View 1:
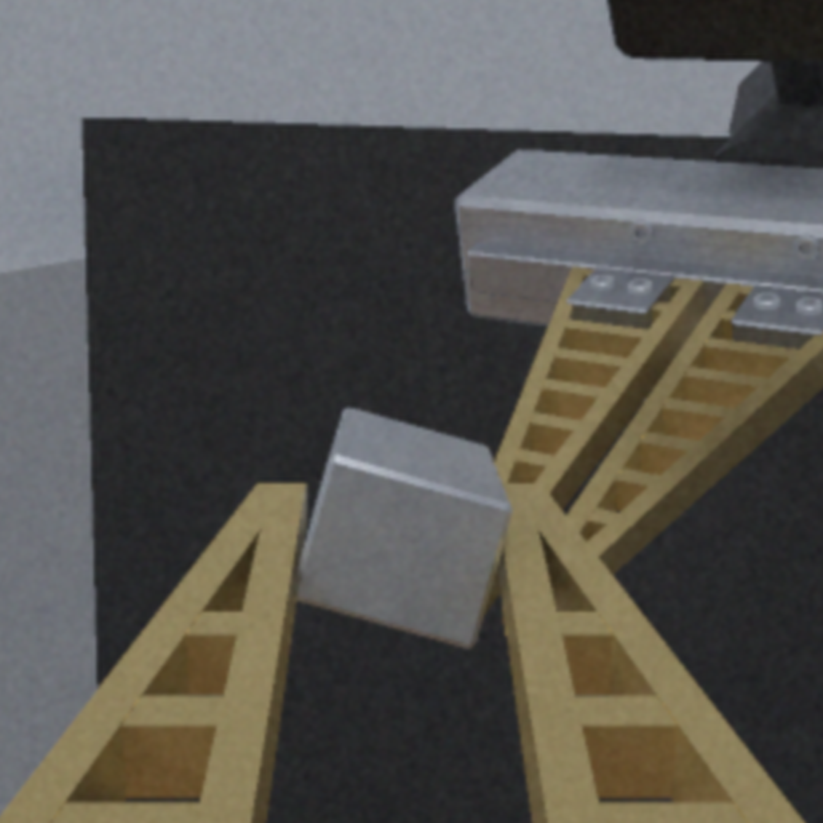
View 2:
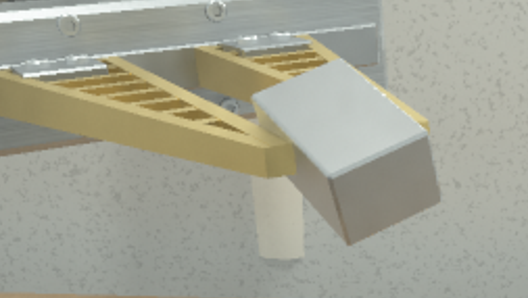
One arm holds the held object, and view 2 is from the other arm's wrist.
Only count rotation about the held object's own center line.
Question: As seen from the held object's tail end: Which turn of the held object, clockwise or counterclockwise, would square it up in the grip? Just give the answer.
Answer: Counterclockwise

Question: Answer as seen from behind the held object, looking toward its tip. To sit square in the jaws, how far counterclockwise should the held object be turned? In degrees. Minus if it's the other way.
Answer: +16
